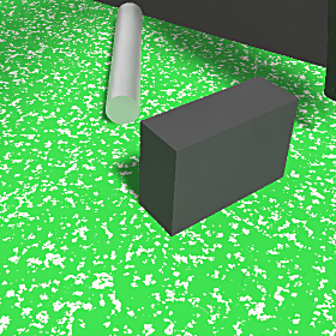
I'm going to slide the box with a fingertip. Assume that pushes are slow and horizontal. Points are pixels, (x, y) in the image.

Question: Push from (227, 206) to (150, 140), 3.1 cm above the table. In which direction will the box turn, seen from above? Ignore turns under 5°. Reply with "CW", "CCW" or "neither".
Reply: CW
